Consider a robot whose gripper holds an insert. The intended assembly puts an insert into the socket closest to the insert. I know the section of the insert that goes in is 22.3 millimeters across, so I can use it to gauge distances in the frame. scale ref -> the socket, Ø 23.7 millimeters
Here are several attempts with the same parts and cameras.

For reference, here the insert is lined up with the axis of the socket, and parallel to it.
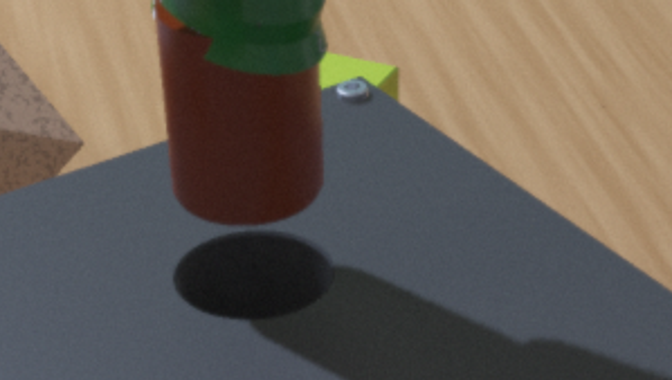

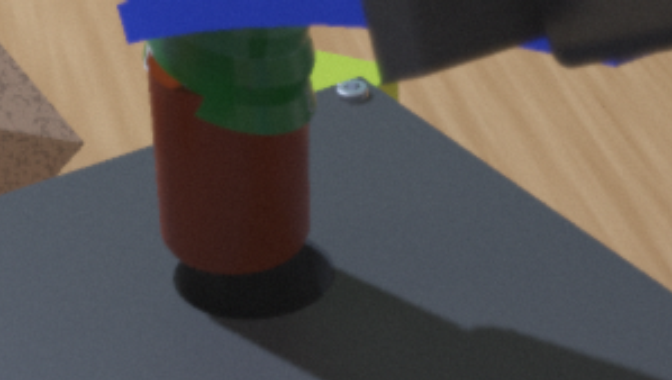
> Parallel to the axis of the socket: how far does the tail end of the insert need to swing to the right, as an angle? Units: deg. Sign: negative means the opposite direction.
-1
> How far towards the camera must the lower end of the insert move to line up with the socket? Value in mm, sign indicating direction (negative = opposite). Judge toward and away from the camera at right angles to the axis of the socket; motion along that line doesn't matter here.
-0.4
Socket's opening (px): (254, 273)
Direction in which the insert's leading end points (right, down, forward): [0.01, 0.73, 0.69]

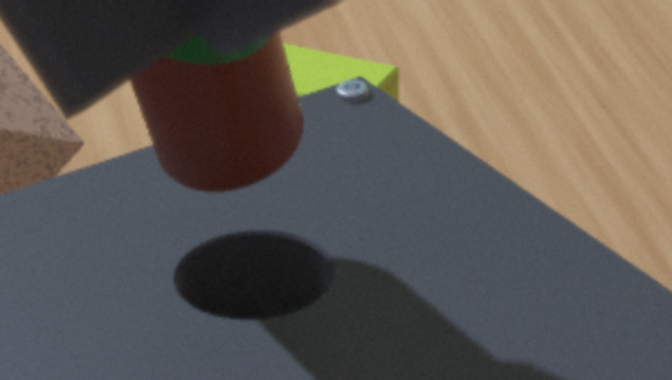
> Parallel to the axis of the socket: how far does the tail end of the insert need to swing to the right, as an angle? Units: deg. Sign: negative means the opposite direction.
11
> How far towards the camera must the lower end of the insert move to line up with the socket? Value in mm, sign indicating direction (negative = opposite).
6.1
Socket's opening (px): (254, 273)
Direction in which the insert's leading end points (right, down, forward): [0.20, 0.59, 0.78]

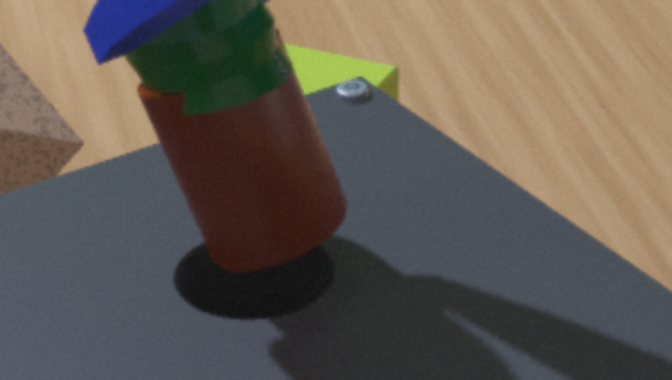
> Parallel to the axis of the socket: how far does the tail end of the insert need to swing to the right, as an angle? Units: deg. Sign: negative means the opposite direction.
19
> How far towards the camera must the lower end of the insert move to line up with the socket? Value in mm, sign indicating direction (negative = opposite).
3.1
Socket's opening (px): (254, 273)
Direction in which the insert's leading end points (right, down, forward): [0.36, 0.78, 0.50]

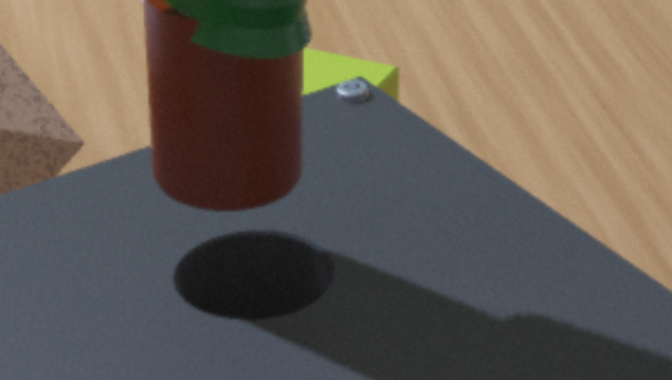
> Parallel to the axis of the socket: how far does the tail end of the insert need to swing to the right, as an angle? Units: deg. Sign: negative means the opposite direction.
-3
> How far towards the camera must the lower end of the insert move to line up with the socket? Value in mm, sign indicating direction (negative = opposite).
4.7
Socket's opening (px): (254, 273)
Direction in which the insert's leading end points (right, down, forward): [-0.01, 0.77, 0.64]

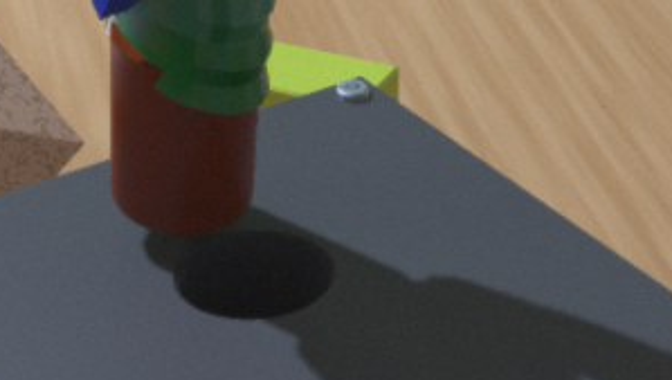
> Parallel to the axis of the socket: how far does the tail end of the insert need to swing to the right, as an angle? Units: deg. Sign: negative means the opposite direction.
-6
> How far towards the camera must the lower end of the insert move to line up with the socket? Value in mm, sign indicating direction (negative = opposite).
15.4
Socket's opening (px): (254, 273)
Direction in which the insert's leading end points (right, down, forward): [-0.08, 0.67, 0.74]

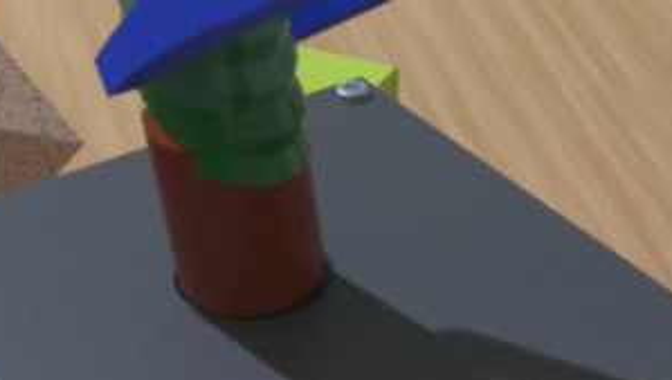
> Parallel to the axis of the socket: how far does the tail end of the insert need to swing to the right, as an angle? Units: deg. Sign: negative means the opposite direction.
6
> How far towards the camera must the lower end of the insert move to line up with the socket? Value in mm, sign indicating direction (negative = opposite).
-3.2
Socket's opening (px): (254, 273)
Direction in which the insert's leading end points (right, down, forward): [0.13, 0.69, 0.71]

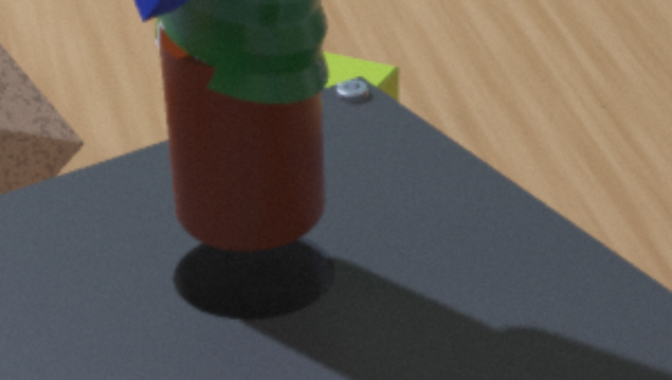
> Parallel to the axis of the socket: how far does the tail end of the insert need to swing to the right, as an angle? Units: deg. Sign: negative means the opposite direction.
0
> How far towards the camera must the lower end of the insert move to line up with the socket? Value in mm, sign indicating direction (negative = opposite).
0.5
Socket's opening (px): (254, 273)
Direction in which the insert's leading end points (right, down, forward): [0.04, 0.75, 0.67]
